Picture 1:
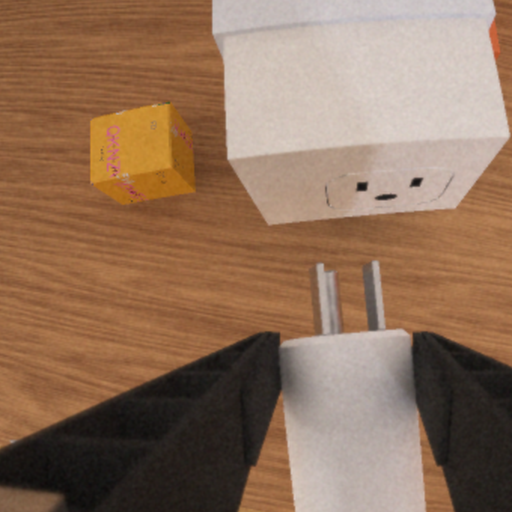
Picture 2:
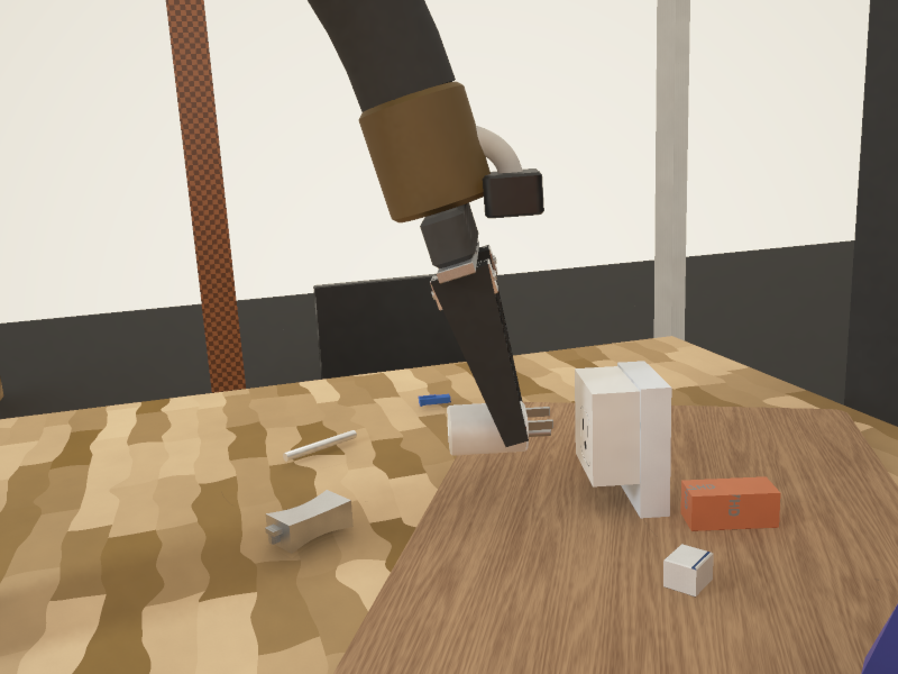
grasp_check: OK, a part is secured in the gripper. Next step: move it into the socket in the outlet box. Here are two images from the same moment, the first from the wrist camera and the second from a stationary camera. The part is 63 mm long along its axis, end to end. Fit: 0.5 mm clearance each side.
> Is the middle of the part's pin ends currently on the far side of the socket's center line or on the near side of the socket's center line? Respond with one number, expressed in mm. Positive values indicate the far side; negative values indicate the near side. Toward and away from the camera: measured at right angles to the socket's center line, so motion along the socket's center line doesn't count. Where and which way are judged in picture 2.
12.1
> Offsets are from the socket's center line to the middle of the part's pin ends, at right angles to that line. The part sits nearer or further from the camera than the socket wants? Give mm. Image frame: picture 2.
Further, 12.1 mm.
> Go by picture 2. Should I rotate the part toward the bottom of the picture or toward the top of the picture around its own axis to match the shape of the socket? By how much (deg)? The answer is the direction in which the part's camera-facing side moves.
19° up
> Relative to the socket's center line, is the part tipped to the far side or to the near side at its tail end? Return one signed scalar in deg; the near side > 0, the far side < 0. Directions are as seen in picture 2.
0
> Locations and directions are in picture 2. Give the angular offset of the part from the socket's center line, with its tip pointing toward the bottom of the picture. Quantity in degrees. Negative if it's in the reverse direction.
0
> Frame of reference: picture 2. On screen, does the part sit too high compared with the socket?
Yes
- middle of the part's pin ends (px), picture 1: x=336, y=267
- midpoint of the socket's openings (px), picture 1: x=387, y=190
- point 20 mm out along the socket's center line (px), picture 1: x=396, y=271
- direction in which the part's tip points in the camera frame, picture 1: [-0.10, -0.99, 0.03]
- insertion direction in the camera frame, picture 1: [-0.10, -0.99, 0.03]
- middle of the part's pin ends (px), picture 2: x=551, y=424
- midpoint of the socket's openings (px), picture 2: x=585, y=436
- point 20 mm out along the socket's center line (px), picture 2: x=551, y=438
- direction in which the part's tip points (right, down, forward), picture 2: [1.00, -0.06, 0.03]
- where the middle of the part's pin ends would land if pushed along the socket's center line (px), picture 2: x=580, y=422
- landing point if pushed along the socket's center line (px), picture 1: x=328, y=191
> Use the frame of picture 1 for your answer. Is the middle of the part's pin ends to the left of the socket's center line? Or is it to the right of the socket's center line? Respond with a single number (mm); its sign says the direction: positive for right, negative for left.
-14.0
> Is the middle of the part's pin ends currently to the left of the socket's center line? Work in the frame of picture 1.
yes
